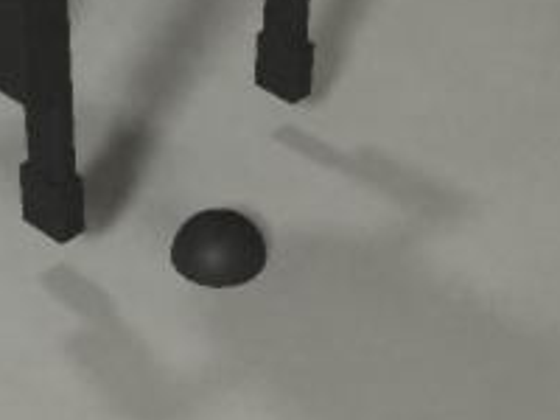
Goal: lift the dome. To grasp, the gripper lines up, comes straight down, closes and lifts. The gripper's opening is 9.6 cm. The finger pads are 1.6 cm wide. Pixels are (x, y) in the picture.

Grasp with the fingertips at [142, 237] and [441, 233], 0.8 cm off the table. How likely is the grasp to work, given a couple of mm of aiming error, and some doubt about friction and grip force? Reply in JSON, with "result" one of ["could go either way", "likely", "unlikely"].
{"result": "could go either way"}
